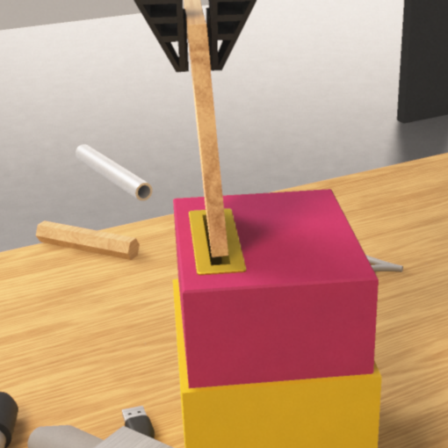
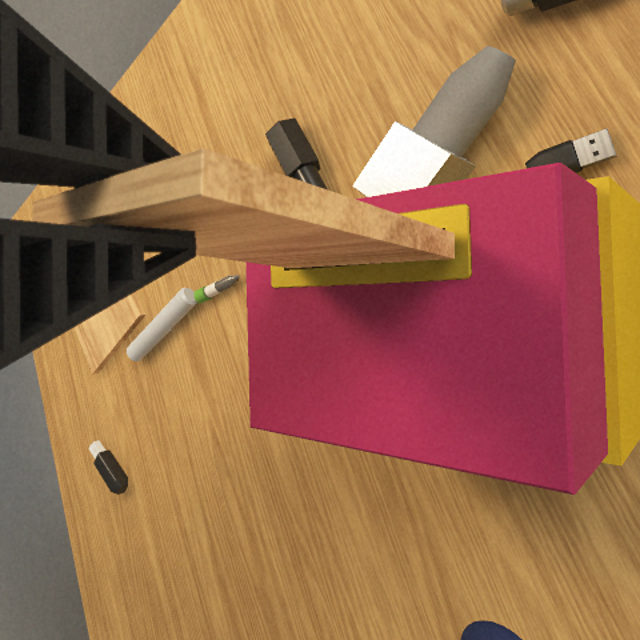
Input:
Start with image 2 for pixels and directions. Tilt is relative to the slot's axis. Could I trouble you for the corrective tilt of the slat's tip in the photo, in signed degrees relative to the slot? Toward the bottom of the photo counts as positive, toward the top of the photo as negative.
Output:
-3°
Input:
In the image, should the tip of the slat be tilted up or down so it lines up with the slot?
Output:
up
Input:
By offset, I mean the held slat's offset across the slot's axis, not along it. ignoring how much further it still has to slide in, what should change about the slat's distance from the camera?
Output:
make it farther
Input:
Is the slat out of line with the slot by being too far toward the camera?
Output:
Yes
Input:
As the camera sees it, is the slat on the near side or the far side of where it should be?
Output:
the near side
